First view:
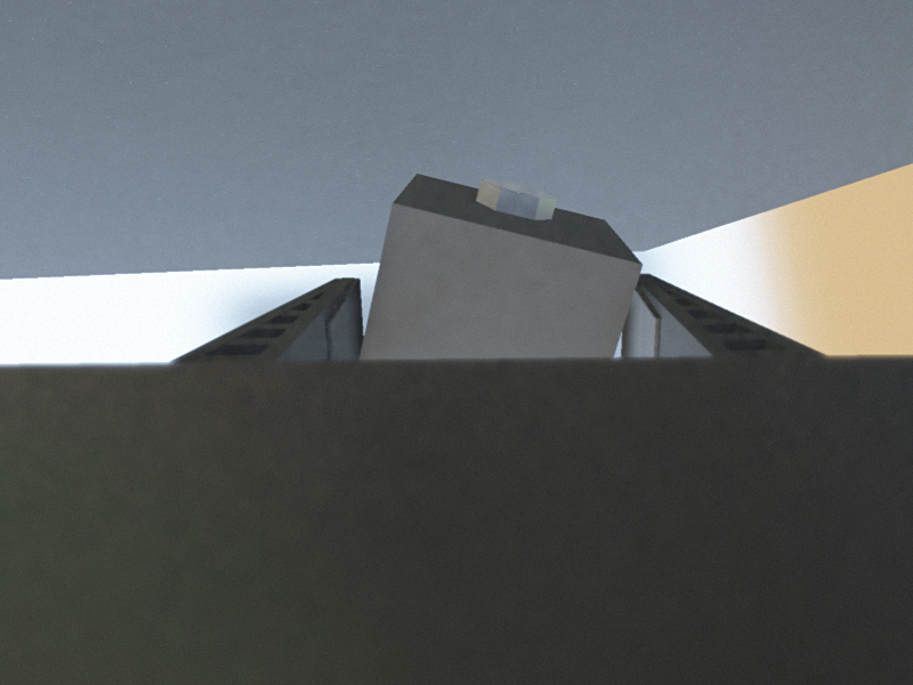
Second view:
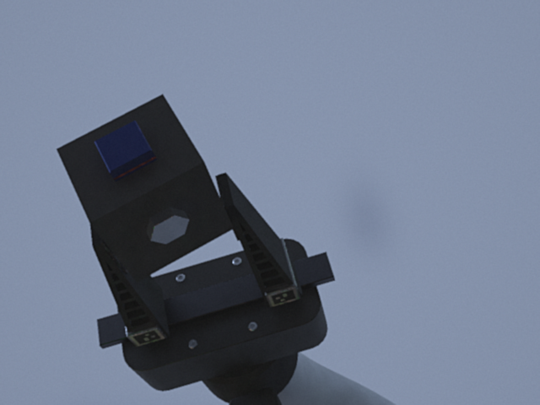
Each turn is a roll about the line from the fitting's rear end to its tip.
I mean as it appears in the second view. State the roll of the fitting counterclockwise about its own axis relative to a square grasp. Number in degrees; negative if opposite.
14.8

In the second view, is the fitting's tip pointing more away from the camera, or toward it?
Toward

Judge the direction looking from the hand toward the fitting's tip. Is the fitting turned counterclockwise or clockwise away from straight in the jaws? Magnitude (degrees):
14.8 degrees clockwise
